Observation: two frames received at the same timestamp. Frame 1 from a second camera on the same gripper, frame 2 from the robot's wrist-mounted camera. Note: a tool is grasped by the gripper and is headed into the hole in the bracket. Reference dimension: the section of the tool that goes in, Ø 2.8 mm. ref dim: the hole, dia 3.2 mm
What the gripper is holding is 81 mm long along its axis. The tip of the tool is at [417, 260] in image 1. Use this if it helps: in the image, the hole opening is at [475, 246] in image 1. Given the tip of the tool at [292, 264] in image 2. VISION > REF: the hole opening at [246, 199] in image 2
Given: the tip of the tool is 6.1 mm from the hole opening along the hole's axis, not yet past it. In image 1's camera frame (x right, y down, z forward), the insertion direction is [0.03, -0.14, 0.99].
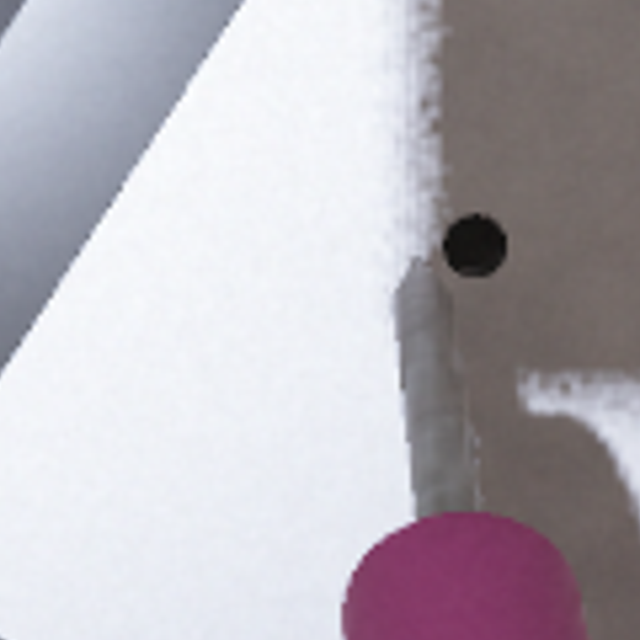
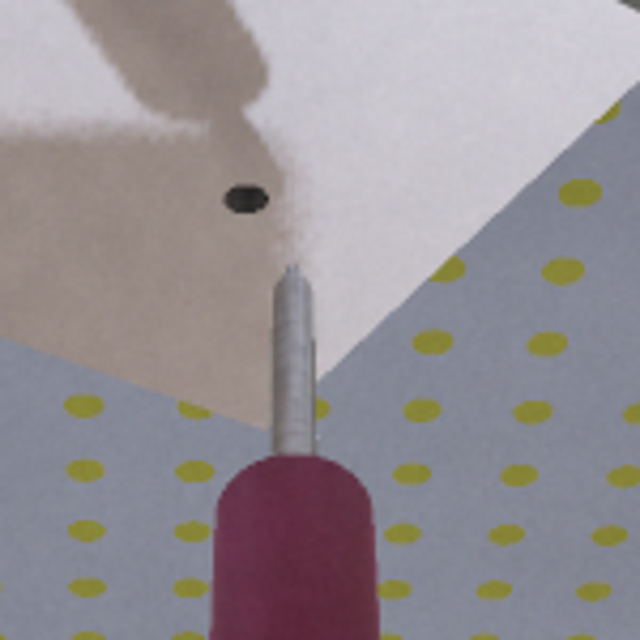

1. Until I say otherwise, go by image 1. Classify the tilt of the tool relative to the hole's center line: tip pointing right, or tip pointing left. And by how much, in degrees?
Left, 1 degree

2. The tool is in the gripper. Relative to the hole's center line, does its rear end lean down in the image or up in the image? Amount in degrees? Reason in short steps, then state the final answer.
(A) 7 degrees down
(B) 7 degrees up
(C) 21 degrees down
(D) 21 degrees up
Tip at [417, 260]
30 mm back along its center line: [461, 611]
If it were straight, that would be at [461, 344]
The difference has a component of 276.2 px down in the image
At about 25.71 px/mm, that's 276.2 / 25.71 = 10.7 mm
Its rear end leans asin(10.7 / 30) = 21° that way, so its tip points up in the image
Answer: C

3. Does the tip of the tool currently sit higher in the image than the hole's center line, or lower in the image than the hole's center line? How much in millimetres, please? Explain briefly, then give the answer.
Tip at [417, 260], hole at [475, 246]
Gap along the axis ≈ 6.1 mm
Pushed straight in, it lands at [410, 247]
Its miss has a component of 0.7 px down in the image
Scale that way ≈ 20.11 px/mm
Offset = 0.7 / 20.11 = 0.0 mm
Answer: 0.0 mm
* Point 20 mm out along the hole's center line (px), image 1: [510, 293]
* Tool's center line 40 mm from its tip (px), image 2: [295, 625]
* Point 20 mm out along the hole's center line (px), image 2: [247, 429]
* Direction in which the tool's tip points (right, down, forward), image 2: [-0.04, -0.46, 0.89]
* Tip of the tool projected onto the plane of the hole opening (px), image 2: [291, 198]
